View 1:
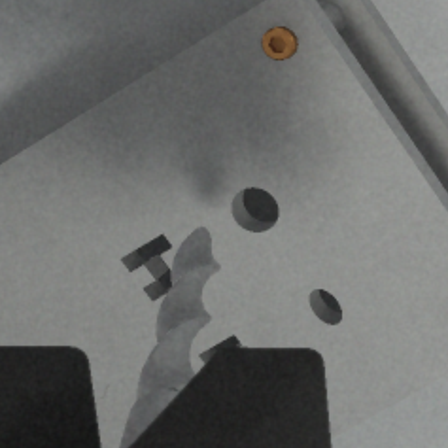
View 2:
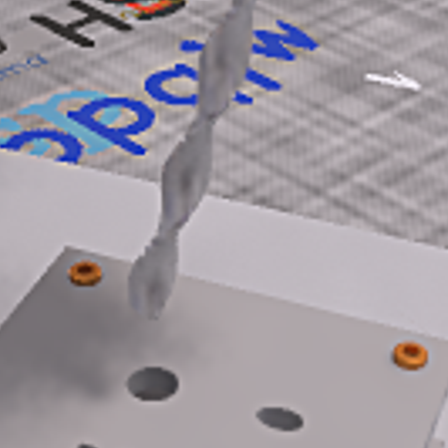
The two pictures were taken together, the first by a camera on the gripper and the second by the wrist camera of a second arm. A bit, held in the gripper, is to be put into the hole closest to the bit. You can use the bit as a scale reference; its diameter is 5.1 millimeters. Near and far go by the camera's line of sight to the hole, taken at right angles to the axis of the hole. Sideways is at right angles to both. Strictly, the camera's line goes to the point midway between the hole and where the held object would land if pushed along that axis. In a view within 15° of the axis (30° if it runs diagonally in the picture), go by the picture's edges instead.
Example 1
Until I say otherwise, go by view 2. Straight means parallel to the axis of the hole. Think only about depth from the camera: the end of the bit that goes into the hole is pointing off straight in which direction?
Toward the camera
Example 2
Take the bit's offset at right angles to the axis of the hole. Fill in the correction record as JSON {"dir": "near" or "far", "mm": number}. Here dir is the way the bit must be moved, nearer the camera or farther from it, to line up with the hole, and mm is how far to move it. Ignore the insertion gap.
{"dir": "far", "mm": 0.8}
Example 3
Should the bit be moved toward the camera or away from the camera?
away from the camera
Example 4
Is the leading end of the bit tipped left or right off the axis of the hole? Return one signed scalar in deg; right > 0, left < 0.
-18
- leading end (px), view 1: (201, 246)
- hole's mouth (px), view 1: (255, 210)
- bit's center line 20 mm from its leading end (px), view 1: (183, 323)
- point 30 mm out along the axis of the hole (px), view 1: (131, 315)
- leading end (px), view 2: (141, 308)
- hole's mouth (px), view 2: (152, 384)
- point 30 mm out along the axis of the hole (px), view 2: (149, 167)
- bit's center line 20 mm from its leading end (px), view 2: (195, 146)
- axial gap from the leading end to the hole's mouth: 12.1 mm
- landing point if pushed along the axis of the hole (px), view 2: (143, 388)
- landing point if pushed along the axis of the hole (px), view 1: (245, 209)
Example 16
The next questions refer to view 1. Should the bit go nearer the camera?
Yes
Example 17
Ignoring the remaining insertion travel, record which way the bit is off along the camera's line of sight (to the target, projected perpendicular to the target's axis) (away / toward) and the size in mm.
Away, 1.0 mm
